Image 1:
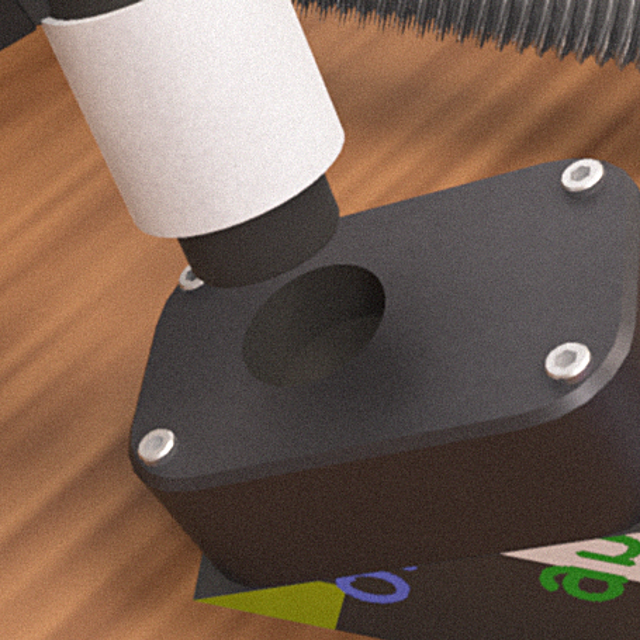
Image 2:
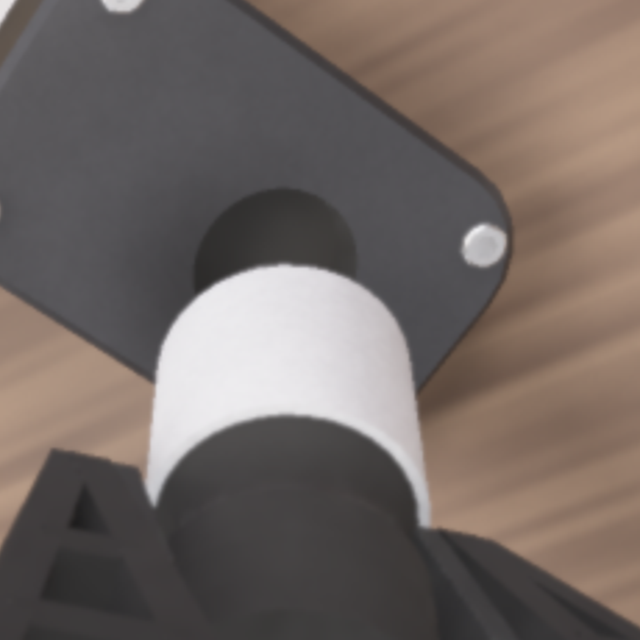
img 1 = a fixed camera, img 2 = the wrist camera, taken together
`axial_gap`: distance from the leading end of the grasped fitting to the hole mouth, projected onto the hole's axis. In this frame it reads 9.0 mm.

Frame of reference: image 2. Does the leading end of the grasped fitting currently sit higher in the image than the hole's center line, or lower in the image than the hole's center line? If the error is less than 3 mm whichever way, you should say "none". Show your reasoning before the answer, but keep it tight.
Tip at x=281, y=334, hole at x=275, y=271
Gap along the axis ≈ 9.0 mm
Pushed straight in, it lands at x=262, y=308
Its miss has a component of 37.8 px toward the bottom of the picture
Scale that way ≈ 9.7 px/mm
Offset = 37.8 / 9.7 = 3.9 mm
Answer: lower

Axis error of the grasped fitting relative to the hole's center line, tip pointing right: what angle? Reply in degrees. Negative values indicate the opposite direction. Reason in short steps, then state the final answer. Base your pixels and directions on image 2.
Tip at x=281, y=334
30 mm back along its center line: x=283, y=507
If it were straight, that would be at x=361, y=445
The difference has a component of 66.8 px left
At about 12.13 px/mm, that's 66.8 / 12.13 = 5.5 mm
Its rear end leans asin(5.5 / 30) = 11° that way, so its tip points right
Answer: 11

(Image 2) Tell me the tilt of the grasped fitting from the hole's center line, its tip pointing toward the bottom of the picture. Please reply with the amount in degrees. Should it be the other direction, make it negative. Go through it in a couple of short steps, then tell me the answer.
Tip at x=281, y=334
30 mm back along its center line: x=283, y=507
If it were straight, that would be at x=361, y=445
The difference has a component of 66.7 px toward the bottom of the picture
At about 11.42 px/mm, that's 66.7 / 11.42 = 5.8 mm
Its rear end leans asin(5.8 / 30) = 11° that way, so its tip points toward the top of the picture
Answer: -11

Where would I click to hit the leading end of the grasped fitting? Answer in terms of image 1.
x=267, y=245

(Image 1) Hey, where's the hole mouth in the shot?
x=312, y=324

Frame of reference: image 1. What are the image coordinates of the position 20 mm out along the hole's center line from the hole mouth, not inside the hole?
x=222, y=197

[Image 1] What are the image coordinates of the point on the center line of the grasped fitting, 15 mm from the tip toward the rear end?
x=213, y=121

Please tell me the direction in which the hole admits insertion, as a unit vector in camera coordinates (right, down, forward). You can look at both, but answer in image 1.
[0.55, 0.61, 0.58]

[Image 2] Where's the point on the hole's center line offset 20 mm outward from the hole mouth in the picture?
x=322, y=329

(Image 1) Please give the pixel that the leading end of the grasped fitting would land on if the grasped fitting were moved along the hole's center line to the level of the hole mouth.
x=306, y=300
